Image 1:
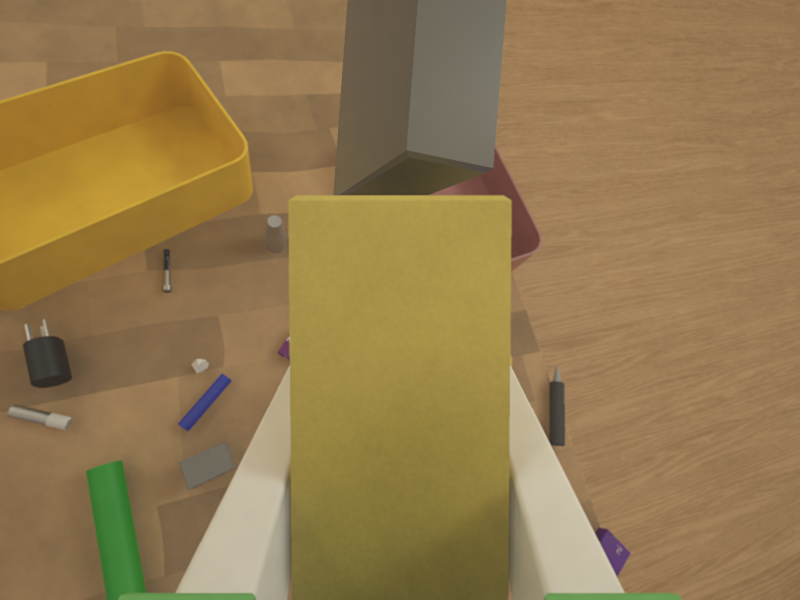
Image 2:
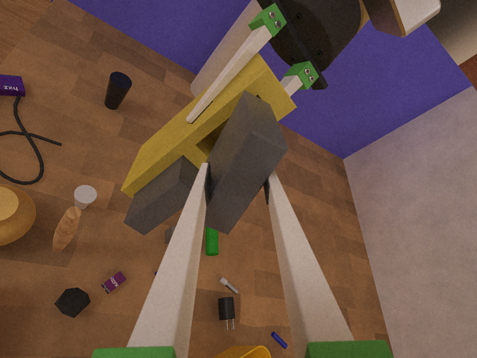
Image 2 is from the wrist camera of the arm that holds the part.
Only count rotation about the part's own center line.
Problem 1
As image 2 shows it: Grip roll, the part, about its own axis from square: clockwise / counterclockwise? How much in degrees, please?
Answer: 30° clockwise
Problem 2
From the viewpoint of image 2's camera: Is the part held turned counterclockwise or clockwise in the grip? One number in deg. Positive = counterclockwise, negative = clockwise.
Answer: -30
